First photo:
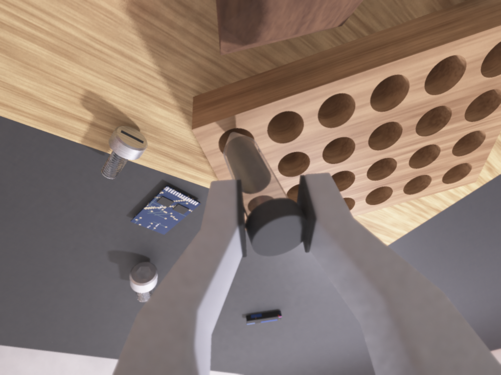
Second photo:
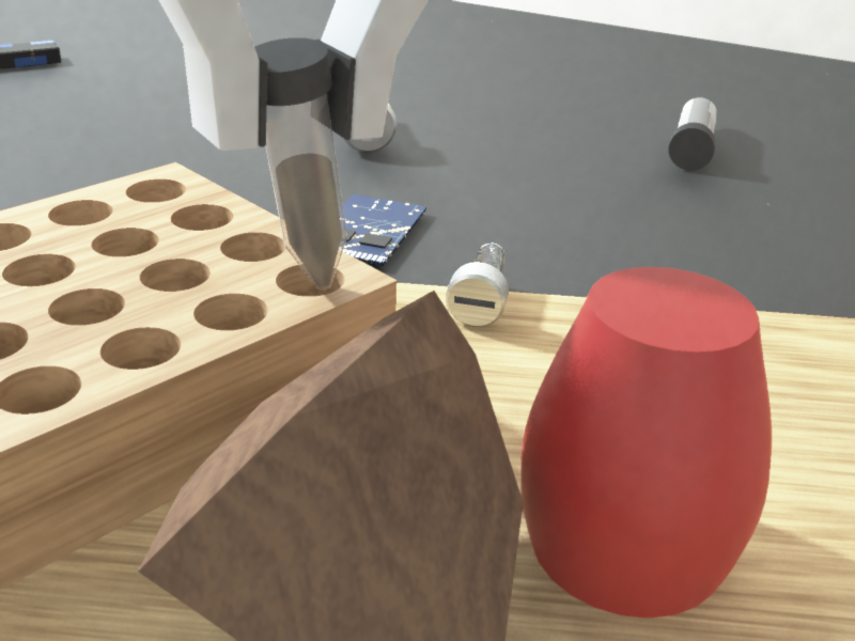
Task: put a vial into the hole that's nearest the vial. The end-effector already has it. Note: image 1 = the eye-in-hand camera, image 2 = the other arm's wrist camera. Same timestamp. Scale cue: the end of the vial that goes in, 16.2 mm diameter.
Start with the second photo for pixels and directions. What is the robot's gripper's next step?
Tilt the vial's tail end 7° right and 6° away from the camera, pivoting on its leading end. Move the vial 3.5 mm left and 4.4 mm away from the camera. Then push it straight in.
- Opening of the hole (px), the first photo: (236, 143)
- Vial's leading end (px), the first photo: (233, 135)
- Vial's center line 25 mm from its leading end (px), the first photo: (247, 165)
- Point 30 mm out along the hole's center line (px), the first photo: (243, 184)
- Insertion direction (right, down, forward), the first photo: [-0.14, -0.70, 0.70]
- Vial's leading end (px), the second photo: (323, 285)
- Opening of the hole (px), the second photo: (310, 279)
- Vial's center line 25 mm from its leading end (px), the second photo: (309, 204)
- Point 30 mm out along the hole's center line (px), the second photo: (307, 175)
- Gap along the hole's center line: 0.5 mm
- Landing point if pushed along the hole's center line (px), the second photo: (323, 287)
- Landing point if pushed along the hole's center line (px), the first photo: (233, 135)
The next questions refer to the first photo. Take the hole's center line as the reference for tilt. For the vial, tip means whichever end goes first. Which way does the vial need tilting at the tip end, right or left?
Right
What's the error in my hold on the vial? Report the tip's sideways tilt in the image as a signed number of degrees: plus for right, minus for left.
-9°
